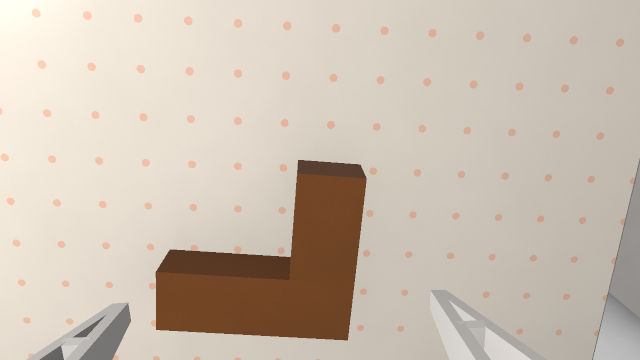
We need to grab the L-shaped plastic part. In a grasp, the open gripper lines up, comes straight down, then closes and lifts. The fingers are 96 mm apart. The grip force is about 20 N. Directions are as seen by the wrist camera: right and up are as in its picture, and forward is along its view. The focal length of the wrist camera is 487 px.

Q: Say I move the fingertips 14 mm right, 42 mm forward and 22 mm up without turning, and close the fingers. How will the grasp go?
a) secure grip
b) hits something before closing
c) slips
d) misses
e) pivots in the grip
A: a

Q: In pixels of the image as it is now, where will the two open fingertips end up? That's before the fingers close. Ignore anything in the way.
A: (205, 229) and (441, 220)

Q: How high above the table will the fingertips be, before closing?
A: 17 mm

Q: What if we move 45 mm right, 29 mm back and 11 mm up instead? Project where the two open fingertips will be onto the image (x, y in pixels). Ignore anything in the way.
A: (261, 300) and (626, 285)

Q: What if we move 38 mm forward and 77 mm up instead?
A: (167, 90) and (408, 83)

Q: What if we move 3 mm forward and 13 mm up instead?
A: (133, 270) and (428, 258)

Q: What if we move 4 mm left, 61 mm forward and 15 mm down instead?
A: (174, 309) and (390, 300)

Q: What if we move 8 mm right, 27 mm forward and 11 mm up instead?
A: (179, 263) and (435, 253)
